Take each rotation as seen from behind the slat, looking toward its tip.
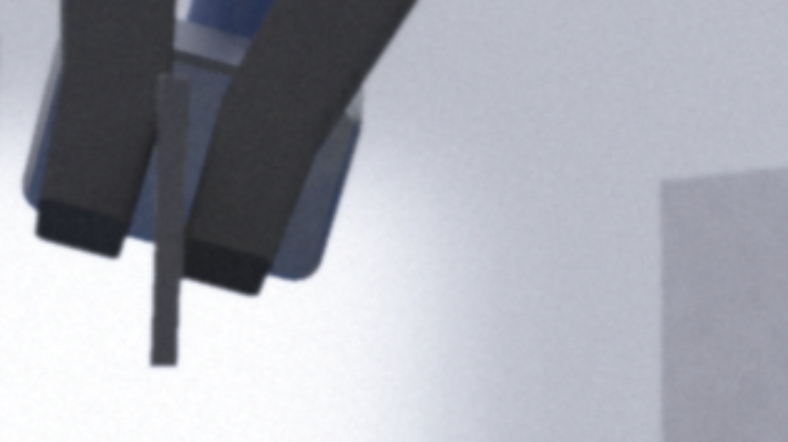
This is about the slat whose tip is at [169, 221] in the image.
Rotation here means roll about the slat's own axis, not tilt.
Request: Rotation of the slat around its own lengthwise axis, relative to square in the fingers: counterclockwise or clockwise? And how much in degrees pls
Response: Clockwise, 13.4°

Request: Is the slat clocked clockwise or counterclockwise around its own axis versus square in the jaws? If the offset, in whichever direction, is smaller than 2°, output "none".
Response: Clockwise
